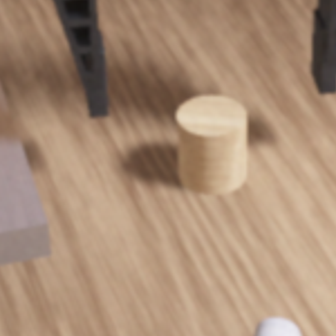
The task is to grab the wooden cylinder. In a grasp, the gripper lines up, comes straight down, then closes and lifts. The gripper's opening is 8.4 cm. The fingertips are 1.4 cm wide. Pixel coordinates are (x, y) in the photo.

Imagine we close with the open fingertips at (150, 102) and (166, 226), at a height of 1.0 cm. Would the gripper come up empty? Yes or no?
Yes
